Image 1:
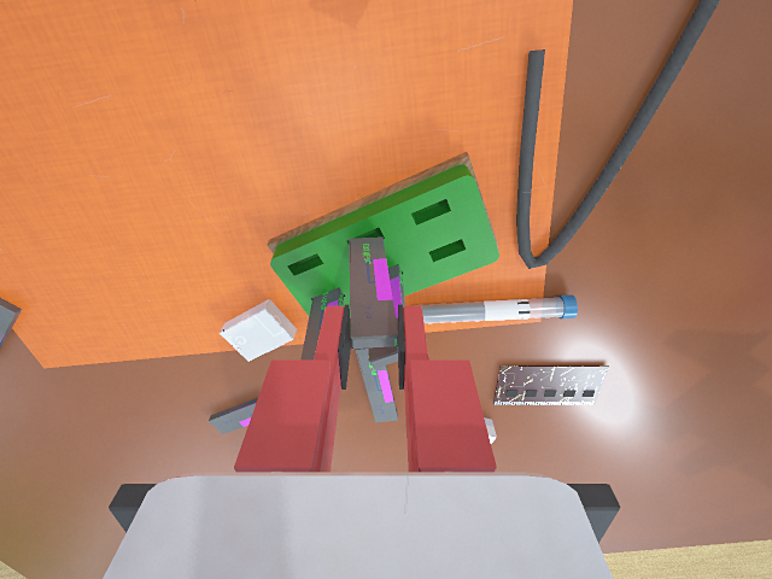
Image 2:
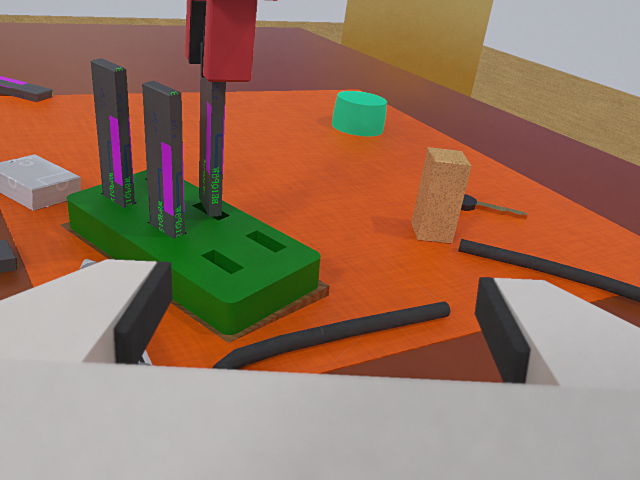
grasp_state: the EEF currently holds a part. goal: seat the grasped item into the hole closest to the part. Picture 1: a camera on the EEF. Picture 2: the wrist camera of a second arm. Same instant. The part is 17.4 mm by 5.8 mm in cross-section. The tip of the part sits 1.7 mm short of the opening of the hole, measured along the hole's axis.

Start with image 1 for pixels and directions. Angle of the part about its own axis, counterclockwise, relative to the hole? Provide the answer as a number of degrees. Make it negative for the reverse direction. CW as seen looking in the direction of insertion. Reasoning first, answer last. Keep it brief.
Across its tip, its midline runs from (350, 242) to (381, 241)
Matched to the hole, that would run from (352, 248) to (380, 235)
So it's rolled about 25° clockwise
Answer: -25
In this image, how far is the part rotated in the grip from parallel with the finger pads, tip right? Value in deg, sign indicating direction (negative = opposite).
-5
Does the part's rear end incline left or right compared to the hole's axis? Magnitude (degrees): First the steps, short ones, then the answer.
Tip at (366, 242)
50 mm back along its center line: (371, 301)
If it were straight, that would be at (364, 302)
The difference has a component of 6.4 px right
At about 2.39 px/mm, that's 6.4 / 2.39 = 2.7 mm
Its rear end leans asin(2.7 / 50) = 3° that way, so its tip points left
Answer: 3 deg right
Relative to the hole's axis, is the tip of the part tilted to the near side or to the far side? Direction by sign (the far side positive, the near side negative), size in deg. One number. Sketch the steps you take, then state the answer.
Tip at (366, 242)
50 mm back along its center line: (371, 301)
If it were straight, that would be at (364, 302)
The difference has a component of 1.0 px to the near side
At about 1.87 px/mm, that's 1.0 / 1.87 = 0.5 mm
Its rear end leans asin(0.5 / 50) = 1° that way, so its tip points to the far side
Answer: +1
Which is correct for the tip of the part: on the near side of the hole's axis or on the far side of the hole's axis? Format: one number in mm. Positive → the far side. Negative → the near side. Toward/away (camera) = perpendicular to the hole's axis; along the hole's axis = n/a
+0.5
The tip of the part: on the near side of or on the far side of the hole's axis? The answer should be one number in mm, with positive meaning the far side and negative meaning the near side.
+0.5
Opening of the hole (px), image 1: (365, 239)
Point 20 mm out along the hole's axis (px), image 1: (365, 260)
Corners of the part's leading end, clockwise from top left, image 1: (350, 238), (381, 237), (381, 245), (350, 246)
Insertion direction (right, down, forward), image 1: [-0.03, -0.60, 0.80]
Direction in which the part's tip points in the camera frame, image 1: [-0.08, -0.59, 0.80]
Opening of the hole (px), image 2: (210, 210)
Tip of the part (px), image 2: (209, 207)
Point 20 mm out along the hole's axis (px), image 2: (210, 171)
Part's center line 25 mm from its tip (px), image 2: (211, 159)
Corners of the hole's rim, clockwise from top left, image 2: (191, 205), (203, 200), (230, 215), (218, 220)
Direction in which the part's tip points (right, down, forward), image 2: [-0.10, 0.83, 0.54]
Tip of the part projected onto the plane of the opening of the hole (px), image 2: (209, 210)
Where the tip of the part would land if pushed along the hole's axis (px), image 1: (366, 240)
